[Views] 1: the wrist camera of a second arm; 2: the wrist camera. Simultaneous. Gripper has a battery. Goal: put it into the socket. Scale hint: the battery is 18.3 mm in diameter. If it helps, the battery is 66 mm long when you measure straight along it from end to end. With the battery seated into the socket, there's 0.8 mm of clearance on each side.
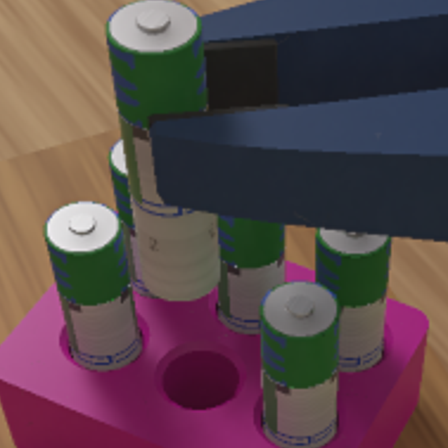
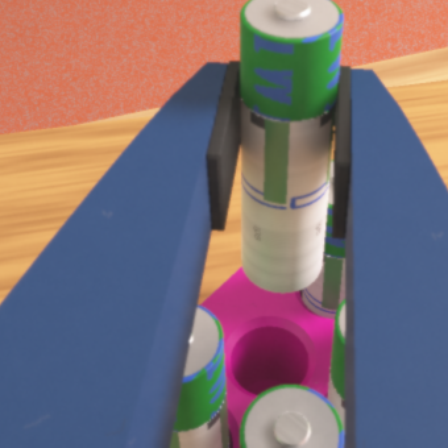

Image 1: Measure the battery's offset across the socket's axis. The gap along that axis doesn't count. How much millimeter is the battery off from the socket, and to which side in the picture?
1.8 mm to the left

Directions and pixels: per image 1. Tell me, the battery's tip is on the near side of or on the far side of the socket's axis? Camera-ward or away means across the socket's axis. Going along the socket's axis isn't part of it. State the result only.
far side

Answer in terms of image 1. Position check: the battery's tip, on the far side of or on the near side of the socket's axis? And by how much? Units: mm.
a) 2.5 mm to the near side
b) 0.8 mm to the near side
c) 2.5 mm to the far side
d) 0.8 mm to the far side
c

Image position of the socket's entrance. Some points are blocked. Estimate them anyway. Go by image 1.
[200, 375]

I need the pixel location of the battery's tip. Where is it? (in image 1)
[181, 274]

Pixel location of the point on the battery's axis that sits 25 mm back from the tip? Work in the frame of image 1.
[172, 190]

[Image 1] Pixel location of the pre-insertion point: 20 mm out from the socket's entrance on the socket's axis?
[194, 322]

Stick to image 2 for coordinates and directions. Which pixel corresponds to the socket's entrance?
[269, 355]

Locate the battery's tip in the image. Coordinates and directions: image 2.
[281, 260]

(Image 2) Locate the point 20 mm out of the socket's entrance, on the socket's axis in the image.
[269, 305]

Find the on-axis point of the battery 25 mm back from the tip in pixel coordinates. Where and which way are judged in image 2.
[285, 180]

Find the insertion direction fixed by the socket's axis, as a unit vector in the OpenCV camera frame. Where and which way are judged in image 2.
[0.00, 0.82, 0.57]

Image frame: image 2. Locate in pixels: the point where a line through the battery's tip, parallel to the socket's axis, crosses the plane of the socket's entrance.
[280, 350]

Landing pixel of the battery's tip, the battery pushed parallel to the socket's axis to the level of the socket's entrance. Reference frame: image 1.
[192, 368]

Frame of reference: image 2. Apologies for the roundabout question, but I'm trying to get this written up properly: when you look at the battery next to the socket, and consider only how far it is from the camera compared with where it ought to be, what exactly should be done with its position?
Move it closer to the camera

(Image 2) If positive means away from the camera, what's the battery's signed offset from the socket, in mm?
+1.6 mm
